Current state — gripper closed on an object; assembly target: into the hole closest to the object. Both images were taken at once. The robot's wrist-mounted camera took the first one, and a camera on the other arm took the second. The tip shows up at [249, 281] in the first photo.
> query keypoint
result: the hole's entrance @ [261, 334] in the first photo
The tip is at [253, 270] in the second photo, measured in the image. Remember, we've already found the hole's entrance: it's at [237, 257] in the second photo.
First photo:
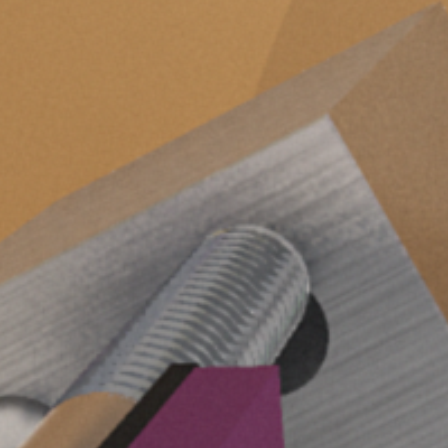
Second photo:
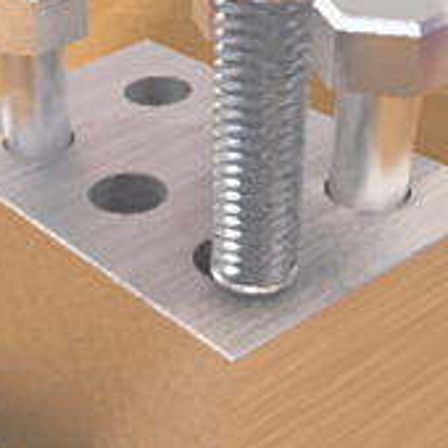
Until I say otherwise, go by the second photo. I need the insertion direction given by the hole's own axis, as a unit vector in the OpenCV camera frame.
[0.09, 0.80, 0.59]

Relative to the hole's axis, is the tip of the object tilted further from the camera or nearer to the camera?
nearer

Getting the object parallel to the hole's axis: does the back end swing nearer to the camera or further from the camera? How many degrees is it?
nearer, 2°

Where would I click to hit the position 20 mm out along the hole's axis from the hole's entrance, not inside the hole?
[242, 134]

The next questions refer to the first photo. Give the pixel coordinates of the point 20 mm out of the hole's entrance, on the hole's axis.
[204, 411]

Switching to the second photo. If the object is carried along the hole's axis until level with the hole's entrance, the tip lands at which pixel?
[253, 279]

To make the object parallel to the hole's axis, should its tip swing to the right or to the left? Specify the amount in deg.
0°

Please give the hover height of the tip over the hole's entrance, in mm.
1 mm

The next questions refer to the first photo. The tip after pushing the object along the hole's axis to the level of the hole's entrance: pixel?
[253, 277]

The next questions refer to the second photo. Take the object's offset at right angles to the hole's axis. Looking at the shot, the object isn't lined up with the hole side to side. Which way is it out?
Right

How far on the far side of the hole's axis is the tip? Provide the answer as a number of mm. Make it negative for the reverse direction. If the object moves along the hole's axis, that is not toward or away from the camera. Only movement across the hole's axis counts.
-5

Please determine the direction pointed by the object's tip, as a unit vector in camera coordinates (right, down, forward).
[0.09, 0.82, 0.56]

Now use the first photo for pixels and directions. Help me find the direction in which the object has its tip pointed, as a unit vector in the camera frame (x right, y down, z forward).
[0.02, -0.23, 0.97]

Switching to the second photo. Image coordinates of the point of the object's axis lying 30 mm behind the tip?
[262, 68]

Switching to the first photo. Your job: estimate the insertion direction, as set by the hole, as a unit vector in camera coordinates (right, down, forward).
[0.01, -0.20, 0.98]

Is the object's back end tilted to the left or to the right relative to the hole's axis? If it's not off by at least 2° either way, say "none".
none
